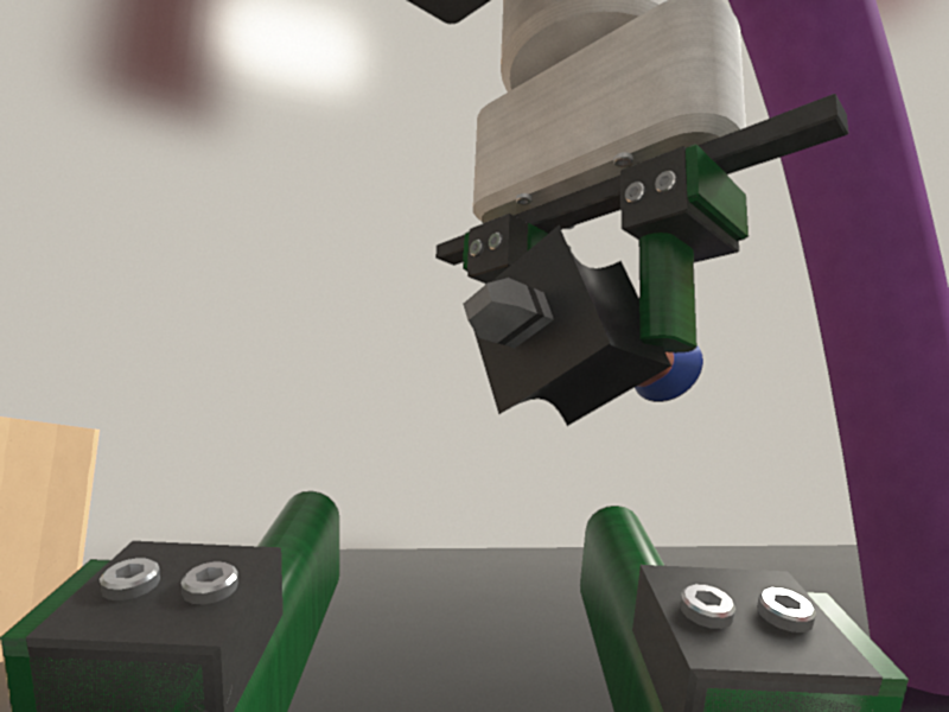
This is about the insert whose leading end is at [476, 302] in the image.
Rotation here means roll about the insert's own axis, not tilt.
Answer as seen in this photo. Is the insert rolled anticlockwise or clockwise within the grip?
Anticlockwise
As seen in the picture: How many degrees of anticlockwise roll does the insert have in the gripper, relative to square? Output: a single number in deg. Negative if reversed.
24
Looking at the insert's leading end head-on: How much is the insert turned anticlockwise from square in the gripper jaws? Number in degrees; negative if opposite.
24
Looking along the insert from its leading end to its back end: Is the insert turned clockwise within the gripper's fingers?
No
